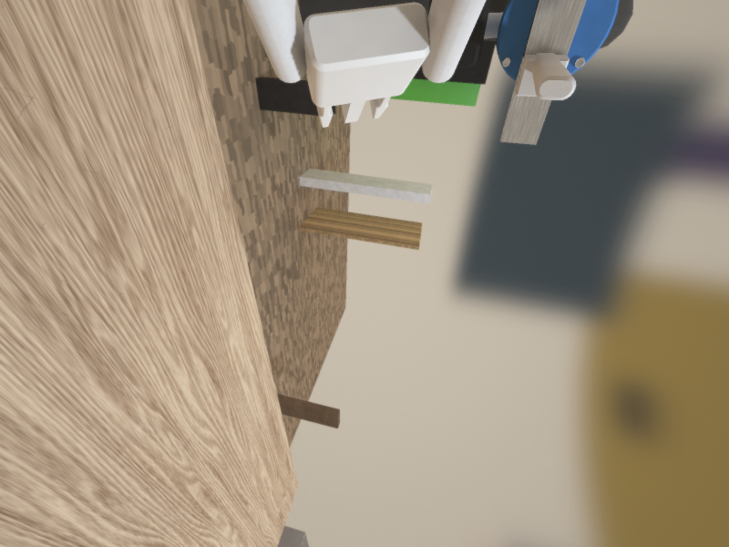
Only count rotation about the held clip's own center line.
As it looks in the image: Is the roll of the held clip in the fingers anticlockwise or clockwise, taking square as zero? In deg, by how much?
anticlockwise, 12.0°

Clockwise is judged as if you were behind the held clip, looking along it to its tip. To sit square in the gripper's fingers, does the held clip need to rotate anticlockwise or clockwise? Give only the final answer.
clockwise

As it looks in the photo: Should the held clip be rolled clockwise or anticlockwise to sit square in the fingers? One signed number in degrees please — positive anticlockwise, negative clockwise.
-12.0

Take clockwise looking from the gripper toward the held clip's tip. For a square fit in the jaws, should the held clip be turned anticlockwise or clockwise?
clockwise
